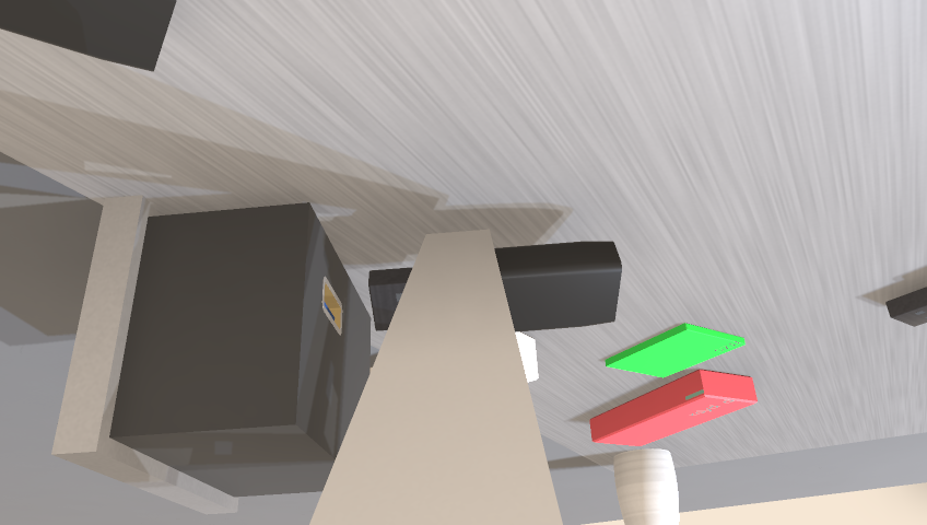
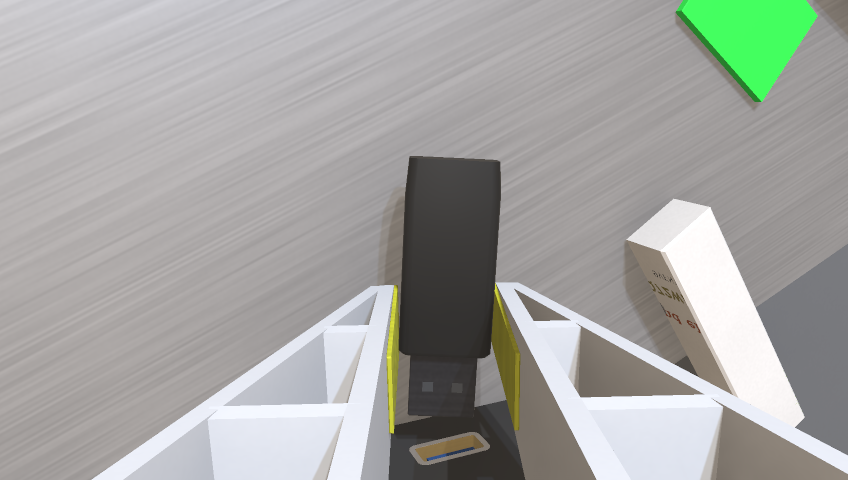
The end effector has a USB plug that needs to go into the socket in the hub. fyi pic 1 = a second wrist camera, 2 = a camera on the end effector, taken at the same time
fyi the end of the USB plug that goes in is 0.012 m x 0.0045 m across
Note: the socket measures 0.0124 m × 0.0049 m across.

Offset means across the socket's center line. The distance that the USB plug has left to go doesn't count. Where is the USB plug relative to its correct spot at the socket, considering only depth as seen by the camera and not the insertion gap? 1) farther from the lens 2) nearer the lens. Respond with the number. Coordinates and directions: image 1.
2

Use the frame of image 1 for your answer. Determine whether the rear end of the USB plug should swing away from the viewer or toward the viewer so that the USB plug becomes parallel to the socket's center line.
toward

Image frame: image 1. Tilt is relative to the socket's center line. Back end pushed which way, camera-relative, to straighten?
Toward the camera.

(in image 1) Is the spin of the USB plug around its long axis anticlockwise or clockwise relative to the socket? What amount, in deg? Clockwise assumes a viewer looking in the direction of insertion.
21.8° clockwise

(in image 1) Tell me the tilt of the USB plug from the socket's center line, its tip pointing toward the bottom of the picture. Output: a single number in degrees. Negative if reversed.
0.0
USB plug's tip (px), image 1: [372, 301]
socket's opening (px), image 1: [332, 306]
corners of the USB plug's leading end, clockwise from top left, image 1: [368, 269], [375, 315], [375, 332], [368, 286]
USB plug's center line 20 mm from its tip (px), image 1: [477, 293]
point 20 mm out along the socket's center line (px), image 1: [435, 298]
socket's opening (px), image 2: [449, 447]
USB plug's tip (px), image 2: [440, 412]
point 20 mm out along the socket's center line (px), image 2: [448, 349]
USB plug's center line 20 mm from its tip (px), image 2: [446, 306]
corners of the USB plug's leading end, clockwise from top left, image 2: [407, 405], [471, 408], [473, 418], [407, 415]
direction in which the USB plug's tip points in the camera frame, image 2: [-0.05, 0.98, 0.17]
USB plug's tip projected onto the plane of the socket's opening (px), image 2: [441, 451]
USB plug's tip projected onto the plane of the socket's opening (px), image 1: [329, 304]
